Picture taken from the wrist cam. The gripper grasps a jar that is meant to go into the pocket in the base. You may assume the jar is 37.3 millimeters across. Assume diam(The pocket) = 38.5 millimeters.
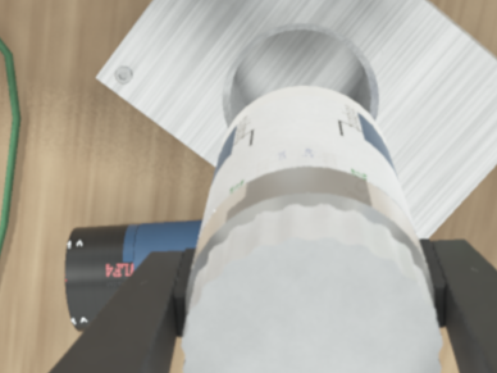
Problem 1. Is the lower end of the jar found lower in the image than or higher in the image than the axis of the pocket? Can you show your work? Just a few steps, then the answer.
Leading end at (303,167), pocket at (300,101)
Gap along the axis ≈ 51.1 mm
Pushed straight in, it lands at (300,107)
Its miss has a component of 5.7 px down in the image
Scale that way ≈ 3.59 px/mm
Offset = 5.7 / 3.59 = 1.6 mm
Answer: Lower
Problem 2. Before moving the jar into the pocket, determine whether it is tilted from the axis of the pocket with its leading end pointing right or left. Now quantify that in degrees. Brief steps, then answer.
Leading end at (303,167)
50 mm back along its center line: (307,261)
If it were straight, that would be at (307,261)
The difference has a component of 0.0 px right
At about 5.97 px/mm, that's 0.0 / 5.97 = 0.0 mm
Its tail end leans asin(0.0 / 50) = 0° that way
Answer: 0°
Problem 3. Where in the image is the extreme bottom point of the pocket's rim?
(299,169)
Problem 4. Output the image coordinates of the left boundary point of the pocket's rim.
(229,101)
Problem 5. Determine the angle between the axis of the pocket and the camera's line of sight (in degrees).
14
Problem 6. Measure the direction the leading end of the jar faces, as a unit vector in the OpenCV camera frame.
[0.02, -0.34, 0.94]
